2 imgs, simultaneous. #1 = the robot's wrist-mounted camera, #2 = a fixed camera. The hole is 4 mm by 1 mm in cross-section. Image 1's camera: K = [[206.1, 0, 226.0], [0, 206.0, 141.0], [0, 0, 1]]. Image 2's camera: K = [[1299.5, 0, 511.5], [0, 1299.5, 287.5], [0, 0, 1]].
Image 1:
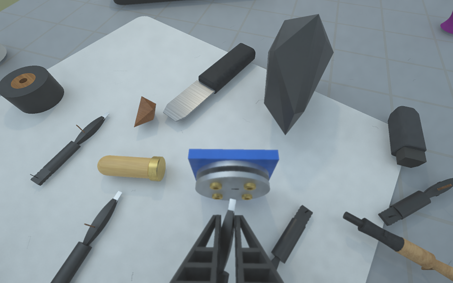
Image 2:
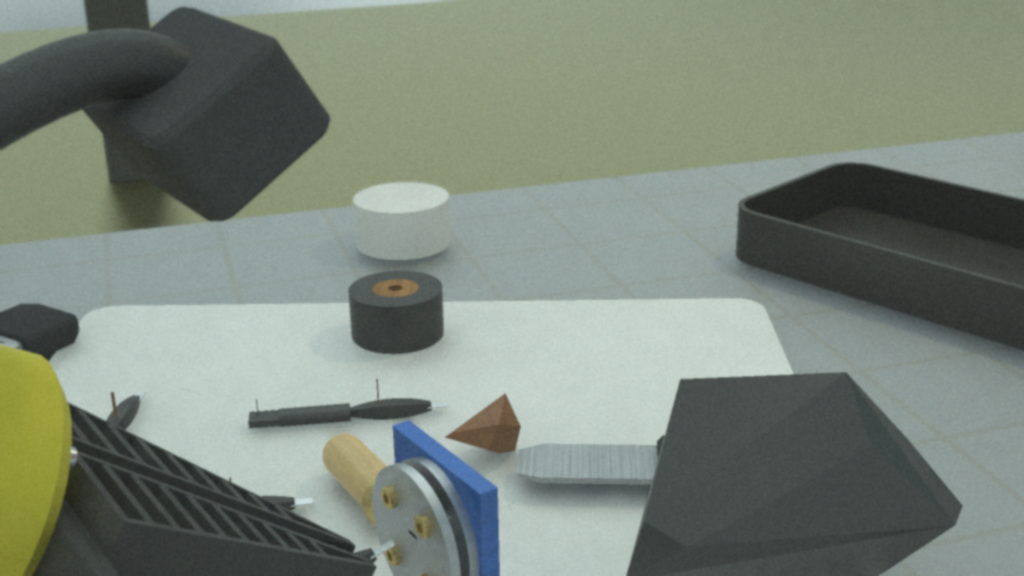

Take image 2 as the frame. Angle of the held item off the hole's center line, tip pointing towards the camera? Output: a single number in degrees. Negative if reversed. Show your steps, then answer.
If it were straight, the held item would be seen about 67° from end-on
It's seen about 87° from end-on
Its back end leans 87 - 67 = 20° further from the camera, so its tip points nearer to the camera
Answer: 20
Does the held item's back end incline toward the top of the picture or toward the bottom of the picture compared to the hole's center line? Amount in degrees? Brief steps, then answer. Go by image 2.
Tip at (393, 542)
10 mm back along its center line: (359, 562)
If it were straight, that would be at (359, 555)
The difference has a component of 5.9 px toward the bottom of the picture
At about 3.96 px/mm, that's 5.9 / 3.96 = 1.5 mm
Its back end leans asin(1.5 / 10) = 9° that way, so its tip points toward the top of the picture
Answer: 9 degrees down
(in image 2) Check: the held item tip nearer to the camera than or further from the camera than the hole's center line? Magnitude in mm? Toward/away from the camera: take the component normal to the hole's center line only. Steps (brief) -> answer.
Image 2: tip at (393, 542), hole at (412, 534)
Image 1: tip at (233, 199), hole at (235, 189)
Let g be the gap along the axis, d the offset away from image 2's camera, and s the offset downward in image 2
s ≈ 0.2 mm
In image 2 it looks 5.3 mm out along the axis: 0.91 g + 0.4 d = 5.3
In image 1 it looks -1.2 mm across the axis (right is positive): -0.82 d + 0.57 s = -1.2
Solving: g = 5.1 mm, d = 1.6 mm
Answer: 1.6 mm further
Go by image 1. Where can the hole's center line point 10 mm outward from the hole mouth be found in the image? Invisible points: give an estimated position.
(235, 208)
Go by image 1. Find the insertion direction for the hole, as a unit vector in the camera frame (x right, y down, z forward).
[0.01, -0.85, 0.52]
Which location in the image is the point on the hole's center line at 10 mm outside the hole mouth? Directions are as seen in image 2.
(378, 547)
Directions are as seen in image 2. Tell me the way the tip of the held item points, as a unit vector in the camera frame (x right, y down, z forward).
[0.86, -0.45, 0.23]
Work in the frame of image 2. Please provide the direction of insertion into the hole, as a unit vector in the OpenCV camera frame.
[0.82, -0.23, 0.52]
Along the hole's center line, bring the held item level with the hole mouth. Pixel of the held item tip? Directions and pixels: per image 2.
(410, 536)
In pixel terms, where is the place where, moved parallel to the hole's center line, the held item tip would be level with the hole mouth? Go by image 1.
(233, 189)
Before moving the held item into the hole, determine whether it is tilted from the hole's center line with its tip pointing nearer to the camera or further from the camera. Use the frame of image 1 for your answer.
Nearer
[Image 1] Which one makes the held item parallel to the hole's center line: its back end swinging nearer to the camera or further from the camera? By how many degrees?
19 degrees nearer
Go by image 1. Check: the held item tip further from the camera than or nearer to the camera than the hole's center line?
Further
